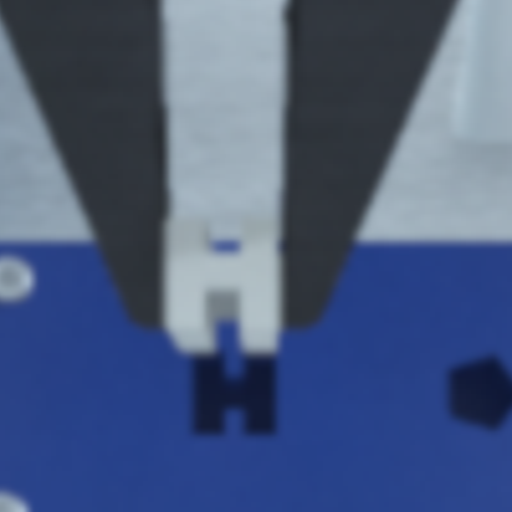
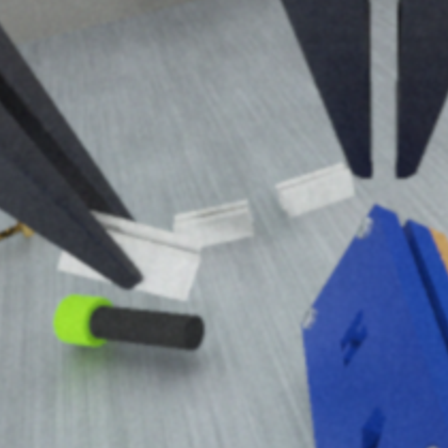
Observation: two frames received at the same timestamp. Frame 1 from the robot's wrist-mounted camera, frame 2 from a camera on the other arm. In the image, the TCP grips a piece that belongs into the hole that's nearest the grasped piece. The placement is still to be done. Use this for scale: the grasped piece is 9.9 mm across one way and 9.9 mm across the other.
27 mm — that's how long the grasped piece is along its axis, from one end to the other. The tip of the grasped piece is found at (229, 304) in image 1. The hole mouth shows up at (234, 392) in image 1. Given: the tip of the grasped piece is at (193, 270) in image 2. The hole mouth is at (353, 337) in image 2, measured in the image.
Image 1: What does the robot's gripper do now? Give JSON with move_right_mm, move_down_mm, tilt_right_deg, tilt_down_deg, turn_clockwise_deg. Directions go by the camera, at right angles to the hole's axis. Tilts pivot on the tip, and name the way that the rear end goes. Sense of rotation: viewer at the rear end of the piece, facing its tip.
{"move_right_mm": 0.7, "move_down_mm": 0.9, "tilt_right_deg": 1, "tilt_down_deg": -8, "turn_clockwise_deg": 0}
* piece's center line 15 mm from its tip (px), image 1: (225, 287)
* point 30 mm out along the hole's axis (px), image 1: (235, 337)
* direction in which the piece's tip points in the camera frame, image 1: [0.02, 0.08, 1.00]
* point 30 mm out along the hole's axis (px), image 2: (236, 292)
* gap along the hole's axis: 0.0407 m
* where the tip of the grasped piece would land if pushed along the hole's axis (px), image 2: (355, 333)
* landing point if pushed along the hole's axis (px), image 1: (228, 385)
